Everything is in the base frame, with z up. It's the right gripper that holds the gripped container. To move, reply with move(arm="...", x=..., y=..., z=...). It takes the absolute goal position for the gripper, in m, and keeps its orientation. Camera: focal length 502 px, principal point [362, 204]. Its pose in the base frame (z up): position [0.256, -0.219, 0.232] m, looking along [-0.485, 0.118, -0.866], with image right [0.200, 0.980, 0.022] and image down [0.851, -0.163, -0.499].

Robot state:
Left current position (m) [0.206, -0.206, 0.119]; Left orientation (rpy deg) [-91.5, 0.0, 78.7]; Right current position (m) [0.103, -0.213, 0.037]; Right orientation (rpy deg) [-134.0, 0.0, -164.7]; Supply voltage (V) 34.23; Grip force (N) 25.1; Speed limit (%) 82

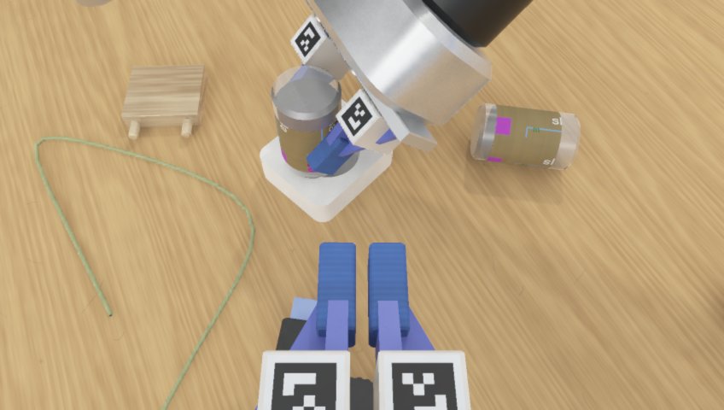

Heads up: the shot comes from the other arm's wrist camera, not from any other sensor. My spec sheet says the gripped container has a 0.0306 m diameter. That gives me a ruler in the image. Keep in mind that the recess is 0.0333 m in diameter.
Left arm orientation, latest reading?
[-91.5, 0.0, 78.7]
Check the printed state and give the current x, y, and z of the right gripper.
[0.103, -0.213, 0.037]
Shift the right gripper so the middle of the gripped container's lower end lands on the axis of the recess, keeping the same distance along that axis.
move(arm="right", x=0.101, y=-0.204, z=0.037)
